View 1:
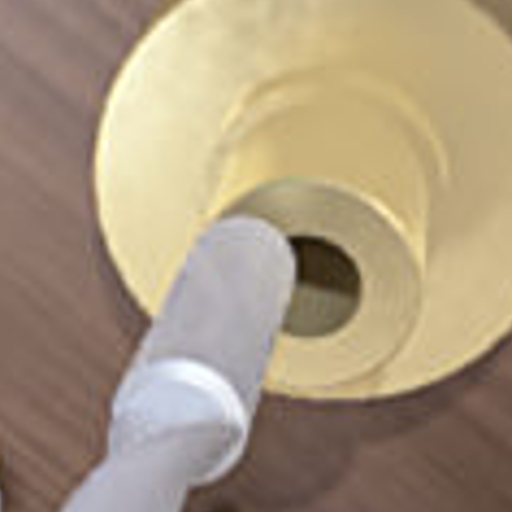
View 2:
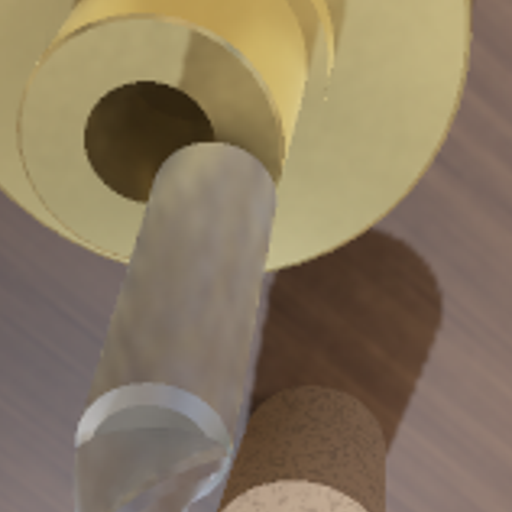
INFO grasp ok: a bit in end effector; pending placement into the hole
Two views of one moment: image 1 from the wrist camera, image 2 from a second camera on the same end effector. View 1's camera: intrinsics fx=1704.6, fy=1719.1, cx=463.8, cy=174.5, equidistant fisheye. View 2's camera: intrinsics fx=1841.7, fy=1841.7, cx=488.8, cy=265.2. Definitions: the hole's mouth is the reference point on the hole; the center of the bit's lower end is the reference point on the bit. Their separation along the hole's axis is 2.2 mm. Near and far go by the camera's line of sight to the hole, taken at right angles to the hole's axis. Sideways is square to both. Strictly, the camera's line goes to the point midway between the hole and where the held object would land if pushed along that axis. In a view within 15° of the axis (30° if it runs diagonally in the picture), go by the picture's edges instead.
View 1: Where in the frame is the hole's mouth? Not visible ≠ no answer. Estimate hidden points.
x=306, y=287
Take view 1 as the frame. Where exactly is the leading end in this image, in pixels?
x=243, y=265
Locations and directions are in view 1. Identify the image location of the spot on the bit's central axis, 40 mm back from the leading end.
x=165, y=458
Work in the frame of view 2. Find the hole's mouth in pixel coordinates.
x=150, y=143
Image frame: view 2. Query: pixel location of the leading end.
x=216, y=191
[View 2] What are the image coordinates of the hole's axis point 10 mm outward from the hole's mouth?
x=128, y=191
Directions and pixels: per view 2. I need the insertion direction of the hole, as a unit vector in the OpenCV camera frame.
[0.00, -0.42, 0.91]
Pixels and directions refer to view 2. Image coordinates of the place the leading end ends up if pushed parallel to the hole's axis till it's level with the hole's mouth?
x=220, y=181
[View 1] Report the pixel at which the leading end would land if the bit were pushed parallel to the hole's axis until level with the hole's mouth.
x=246, y=254
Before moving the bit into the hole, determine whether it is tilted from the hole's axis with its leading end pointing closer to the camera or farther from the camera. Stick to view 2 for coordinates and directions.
Closer
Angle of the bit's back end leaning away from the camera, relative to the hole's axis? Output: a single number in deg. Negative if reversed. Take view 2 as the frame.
5
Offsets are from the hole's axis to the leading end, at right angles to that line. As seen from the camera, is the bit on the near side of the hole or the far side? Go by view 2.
far
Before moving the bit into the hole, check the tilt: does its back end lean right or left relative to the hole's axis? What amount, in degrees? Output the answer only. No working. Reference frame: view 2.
Right, 3°
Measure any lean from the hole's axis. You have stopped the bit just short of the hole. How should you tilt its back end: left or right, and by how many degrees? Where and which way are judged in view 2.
Left, 3°
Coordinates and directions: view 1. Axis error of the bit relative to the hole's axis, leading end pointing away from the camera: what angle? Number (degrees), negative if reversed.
5
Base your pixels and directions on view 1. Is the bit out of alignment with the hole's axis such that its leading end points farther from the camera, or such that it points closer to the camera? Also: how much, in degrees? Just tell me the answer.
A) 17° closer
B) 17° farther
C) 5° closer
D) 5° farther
D
